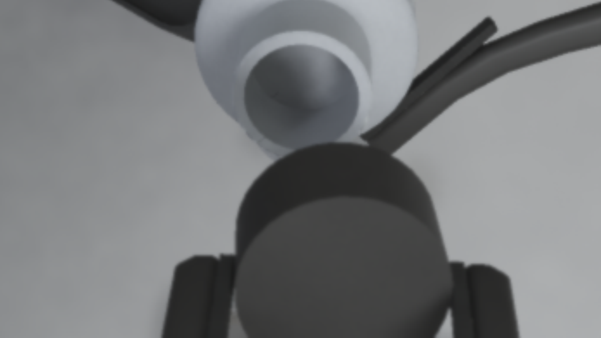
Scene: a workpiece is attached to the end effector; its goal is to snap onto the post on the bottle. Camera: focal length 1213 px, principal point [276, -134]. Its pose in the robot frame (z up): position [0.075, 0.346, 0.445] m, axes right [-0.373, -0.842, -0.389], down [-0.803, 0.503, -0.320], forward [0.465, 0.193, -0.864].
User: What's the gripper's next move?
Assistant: Swing the workpiece's back end 5 degrees left, pivoting on its leading end. Shift the workpiece 6.1 mm left. Then slide it straight on.
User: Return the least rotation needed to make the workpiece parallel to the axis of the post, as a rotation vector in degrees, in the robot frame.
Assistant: [-2, 4, -2]
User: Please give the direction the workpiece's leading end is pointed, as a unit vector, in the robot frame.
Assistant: [0.70, 0.06, -0.71]
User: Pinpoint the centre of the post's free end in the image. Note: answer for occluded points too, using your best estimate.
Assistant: [301, 97]
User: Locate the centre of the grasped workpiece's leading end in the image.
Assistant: [335, 230]
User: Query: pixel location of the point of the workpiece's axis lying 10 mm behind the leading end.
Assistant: [341, 276]
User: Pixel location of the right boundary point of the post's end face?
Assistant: [369, 102]
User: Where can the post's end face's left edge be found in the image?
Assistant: [234, 93]
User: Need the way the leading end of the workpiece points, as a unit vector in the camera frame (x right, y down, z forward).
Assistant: [-0.03, -0.30, 0.95]
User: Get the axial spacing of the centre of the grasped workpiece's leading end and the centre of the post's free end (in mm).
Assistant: 38.3 mm
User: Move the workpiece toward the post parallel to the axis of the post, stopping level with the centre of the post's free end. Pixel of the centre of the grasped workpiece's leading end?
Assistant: [338, 99]
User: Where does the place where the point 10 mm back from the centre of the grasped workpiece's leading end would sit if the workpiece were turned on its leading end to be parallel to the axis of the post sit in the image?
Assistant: [334, 274]
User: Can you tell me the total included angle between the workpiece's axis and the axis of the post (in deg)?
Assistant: 5 degrees
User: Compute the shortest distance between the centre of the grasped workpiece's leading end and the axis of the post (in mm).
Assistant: 6.1 mm
